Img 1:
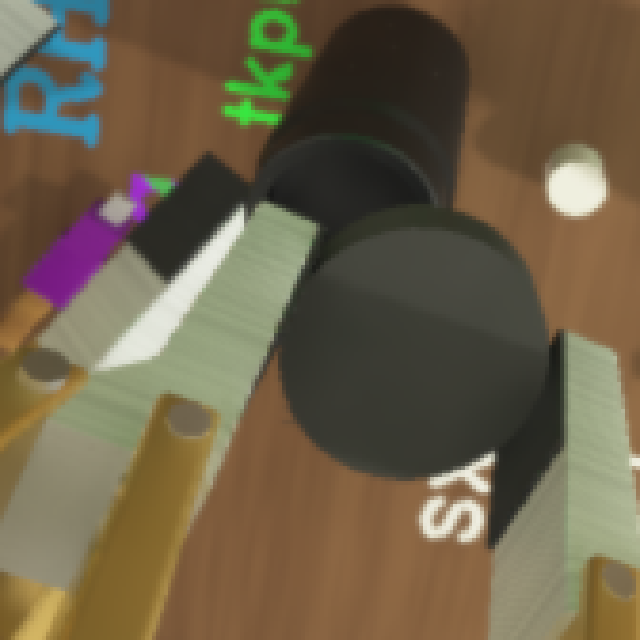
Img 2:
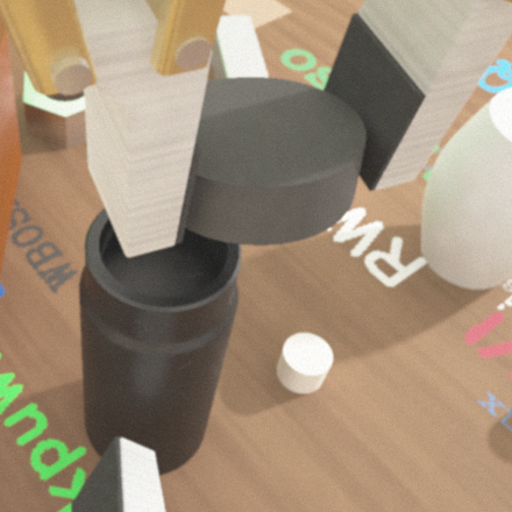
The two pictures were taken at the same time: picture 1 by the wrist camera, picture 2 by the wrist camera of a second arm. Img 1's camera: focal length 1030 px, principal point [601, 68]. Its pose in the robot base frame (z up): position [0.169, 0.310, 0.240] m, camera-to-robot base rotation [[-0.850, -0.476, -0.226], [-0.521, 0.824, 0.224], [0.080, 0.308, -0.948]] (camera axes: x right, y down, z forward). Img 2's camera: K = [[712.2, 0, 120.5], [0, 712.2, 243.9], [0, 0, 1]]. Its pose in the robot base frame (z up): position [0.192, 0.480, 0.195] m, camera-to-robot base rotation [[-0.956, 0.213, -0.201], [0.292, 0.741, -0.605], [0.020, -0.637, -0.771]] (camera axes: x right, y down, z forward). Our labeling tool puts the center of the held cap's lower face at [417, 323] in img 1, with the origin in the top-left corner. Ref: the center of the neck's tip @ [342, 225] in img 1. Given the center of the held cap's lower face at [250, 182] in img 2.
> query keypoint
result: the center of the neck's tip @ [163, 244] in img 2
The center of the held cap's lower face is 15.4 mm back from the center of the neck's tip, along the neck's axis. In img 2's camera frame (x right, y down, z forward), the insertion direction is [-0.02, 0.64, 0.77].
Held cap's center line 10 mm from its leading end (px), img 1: [417, 348]
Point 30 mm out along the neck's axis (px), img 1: [309, 322]
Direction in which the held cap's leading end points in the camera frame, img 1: [-0.17, -0.14, 0.98]
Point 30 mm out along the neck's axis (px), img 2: [174, 135]
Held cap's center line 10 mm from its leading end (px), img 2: [254, 138]
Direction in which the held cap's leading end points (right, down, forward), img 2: [0.05, 0.77, 0.64]
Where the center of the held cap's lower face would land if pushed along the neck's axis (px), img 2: [239, 233]
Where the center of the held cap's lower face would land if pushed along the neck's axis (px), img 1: [425, 274]

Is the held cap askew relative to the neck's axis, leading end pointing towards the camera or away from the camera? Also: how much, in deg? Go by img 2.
9.5° towards

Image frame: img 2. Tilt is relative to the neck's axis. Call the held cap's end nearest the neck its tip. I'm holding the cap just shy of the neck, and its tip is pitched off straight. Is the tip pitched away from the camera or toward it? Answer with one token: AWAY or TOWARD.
TOWARD

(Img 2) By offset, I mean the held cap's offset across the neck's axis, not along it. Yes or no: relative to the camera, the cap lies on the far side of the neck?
Yes

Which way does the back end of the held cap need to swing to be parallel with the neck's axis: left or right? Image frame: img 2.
Right

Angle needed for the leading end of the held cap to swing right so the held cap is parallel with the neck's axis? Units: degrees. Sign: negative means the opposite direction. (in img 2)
-5.7

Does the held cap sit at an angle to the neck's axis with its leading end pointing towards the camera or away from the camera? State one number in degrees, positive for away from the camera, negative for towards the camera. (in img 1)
10.8

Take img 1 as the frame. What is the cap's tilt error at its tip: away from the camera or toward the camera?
The tip is off by 10.8° away from the camera.

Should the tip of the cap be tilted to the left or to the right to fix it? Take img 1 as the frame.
The tip should be tilted to the right.

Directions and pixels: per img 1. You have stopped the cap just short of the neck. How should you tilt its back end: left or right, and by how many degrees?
Left, 2.4°
